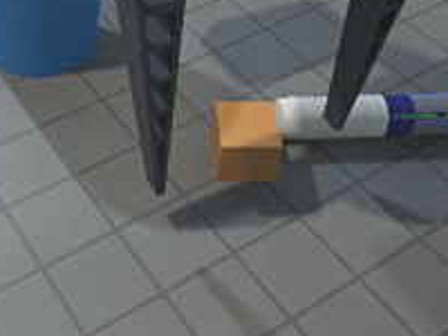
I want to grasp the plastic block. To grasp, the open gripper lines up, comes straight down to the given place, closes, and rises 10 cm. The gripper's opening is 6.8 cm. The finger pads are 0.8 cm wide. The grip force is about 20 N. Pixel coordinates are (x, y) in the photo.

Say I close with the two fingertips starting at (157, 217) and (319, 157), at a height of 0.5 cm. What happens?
It slips out as the fingers close.
